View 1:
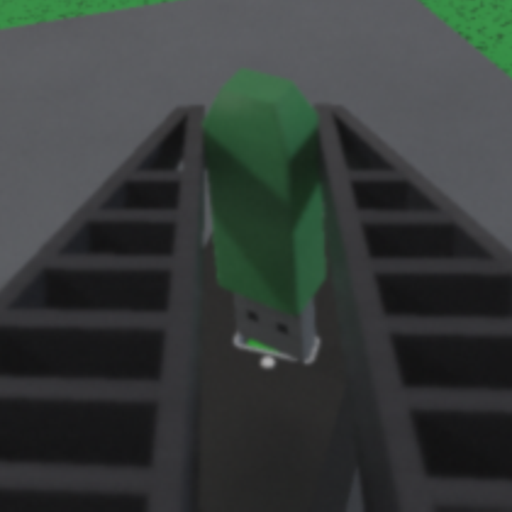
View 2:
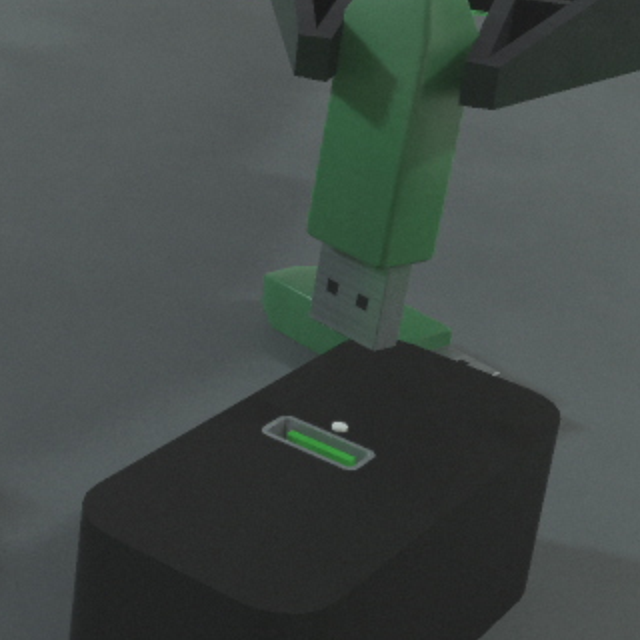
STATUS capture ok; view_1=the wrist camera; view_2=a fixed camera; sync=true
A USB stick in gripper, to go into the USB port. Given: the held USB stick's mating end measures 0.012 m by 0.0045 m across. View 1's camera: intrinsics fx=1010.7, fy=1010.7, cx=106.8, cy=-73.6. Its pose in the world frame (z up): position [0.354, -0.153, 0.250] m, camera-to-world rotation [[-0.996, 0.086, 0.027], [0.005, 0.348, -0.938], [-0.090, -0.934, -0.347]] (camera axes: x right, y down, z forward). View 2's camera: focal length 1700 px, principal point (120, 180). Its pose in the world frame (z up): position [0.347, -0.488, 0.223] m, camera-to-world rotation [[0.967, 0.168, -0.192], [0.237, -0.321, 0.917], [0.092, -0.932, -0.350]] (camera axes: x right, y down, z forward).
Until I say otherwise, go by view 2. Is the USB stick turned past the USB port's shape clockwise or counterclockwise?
clockwise

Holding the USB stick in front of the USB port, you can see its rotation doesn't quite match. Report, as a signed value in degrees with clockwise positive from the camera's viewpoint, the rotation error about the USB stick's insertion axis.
+12.8 degrees

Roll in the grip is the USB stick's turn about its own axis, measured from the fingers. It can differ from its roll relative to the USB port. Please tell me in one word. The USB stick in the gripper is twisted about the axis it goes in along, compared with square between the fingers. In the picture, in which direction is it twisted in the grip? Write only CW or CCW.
CW

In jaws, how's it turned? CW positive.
+30.5°

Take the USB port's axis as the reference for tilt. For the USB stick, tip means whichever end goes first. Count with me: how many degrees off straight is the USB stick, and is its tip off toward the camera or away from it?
2.7 degrees, toward the camera.

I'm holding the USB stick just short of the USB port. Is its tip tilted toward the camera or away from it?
Toward the camera.

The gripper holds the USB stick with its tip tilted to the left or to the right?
The tip is tilted to the left.

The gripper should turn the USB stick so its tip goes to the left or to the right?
So the tip goes to the right.

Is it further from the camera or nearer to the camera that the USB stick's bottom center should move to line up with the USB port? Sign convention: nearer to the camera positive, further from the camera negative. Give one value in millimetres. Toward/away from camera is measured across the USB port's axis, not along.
11.2

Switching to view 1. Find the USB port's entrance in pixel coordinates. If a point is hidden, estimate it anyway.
(276, 341)

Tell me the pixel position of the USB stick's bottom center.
(276, 339)

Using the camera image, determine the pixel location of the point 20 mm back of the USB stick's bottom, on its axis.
(268, 241)

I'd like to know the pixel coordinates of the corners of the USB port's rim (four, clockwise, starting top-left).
(245, 322), (315, 339), (308, 360), (236, 343)

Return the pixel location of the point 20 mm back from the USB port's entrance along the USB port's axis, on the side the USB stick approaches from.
(272, 246)

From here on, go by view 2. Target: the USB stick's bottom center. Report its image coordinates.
(351, 332)

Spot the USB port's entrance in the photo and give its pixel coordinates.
(317, 442)

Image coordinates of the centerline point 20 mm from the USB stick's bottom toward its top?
(379, 189)

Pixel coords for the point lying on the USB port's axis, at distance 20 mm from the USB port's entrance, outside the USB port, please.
(339, 300)

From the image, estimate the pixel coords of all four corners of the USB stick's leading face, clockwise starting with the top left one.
(307, 317), (330, 312), (396, 347), (373, 352)

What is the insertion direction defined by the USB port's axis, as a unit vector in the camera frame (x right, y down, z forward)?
[-0.09, 0.93, 0.35]

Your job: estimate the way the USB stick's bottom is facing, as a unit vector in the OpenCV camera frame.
[-0.13, 0.94, 0.31]

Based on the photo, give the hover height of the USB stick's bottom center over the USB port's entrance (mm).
10.9

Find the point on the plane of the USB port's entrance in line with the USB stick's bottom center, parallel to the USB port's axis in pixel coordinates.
(339, 405)

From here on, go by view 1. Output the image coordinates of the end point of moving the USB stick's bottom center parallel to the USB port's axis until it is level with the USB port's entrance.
(278, 392)
